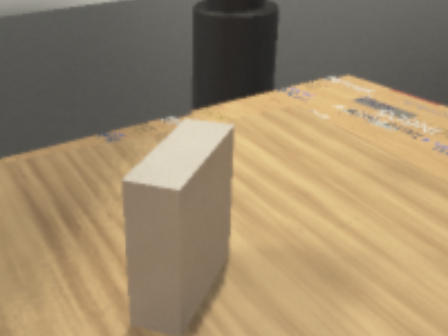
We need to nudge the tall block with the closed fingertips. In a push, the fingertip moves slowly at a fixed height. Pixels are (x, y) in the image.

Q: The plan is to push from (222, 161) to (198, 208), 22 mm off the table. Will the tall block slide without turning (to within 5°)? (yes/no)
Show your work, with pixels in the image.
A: In the image, it goes mostly down.
The center of mass is at (183, 222). Projected to the push's height, it's at (183, 241).
The push's line passes through the center of mass.
Pushing down, through the center of mass, slides it with almost no turn.
Answer: yes
